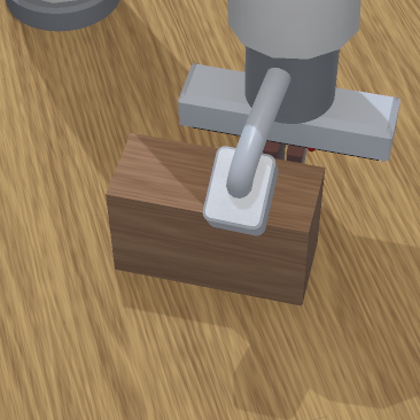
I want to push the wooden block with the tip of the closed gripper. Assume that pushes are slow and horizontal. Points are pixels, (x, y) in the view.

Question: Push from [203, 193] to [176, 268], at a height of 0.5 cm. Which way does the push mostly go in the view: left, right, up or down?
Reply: down

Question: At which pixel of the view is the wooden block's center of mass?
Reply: [216, 219]

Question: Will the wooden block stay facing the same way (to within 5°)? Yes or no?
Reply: No
